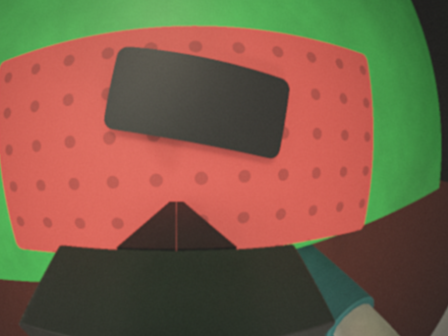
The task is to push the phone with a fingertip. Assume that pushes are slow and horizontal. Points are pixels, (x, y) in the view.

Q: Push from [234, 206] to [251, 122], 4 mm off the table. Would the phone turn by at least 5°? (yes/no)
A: yes
